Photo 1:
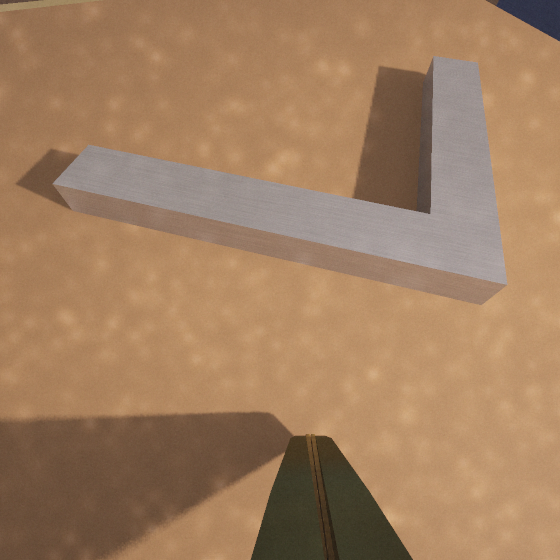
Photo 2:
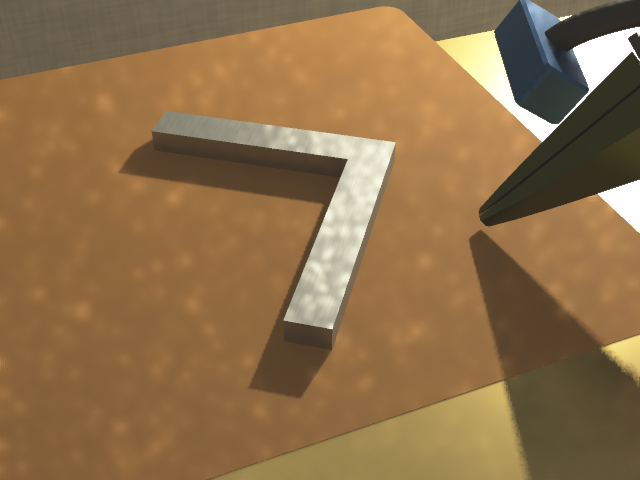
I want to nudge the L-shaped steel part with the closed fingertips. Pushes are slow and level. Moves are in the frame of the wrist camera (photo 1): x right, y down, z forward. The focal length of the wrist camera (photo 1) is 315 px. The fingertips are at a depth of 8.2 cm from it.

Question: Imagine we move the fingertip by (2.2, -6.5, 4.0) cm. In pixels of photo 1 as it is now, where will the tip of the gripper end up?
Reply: (356, 219)

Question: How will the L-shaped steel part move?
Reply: It slides along with almost no turn.
